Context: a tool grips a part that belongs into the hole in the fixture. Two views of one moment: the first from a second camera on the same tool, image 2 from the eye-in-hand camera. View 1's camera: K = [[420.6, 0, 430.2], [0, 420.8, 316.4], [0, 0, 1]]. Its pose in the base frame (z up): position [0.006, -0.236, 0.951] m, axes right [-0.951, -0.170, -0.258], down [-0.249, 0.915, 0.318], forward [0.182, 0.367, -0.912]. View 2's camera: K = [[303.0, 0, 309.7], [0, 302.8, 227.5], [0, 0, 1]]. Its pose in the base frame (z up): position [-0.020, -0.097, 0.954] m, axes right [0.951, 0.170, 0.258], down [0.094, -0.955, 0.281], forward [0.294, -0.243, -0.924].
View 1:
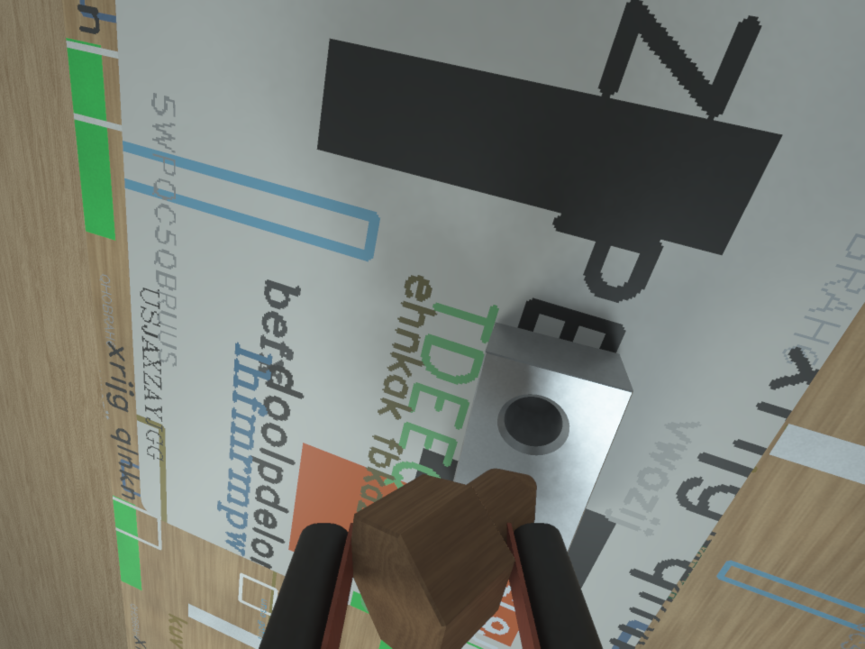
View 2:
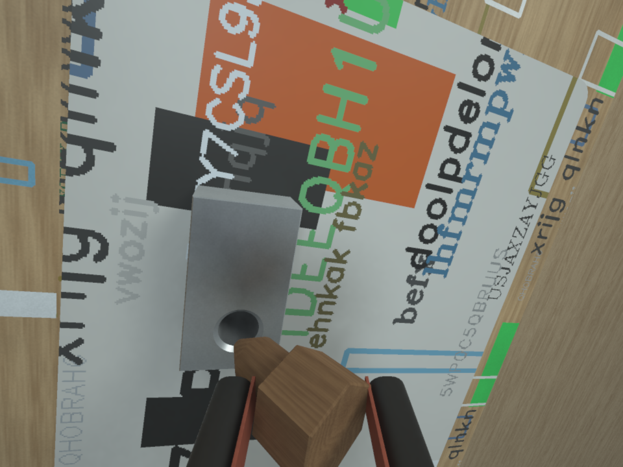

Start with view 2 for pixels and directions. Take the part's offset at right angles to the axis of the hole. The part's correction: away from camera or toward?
Away from the camera.

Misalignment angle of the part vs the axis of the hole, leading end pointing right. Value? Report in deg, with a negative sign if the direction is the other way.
-31.5

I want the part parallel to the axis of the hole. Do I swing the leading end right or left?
Right

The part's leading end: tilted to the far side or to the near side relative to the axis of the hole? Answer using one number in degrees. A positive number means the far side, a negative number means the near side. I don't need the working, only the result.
-3.0

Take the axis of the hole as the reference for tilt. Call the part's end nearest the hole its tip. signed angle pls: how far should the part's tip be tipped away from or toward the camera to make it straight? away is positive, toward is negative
+3.0°
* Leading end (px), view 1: (529, 483)
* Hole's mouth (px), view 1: (532, 425)
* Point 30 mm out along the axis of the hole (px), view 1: (527, 503)
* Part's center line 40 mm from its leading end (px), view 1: (404, 580)
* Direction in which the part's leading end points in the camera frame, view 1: [0.72, -0.18, 0.67]
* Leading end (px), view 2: (239, 345)
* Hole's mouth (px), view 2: (238, 331)
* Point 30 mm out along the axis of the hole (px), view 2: (242, 390)
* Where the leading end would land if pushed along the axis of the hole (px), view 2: (237, 318)
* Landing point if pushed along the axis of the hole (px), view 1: (531, 443)

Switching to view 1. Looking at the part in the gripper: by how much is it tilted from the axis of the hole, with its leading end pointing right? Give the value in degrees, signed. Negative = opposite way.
31.4

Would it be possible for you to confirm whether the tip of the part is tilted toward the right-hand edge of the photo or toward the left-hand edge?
It is tilted toward the right-hand edge.
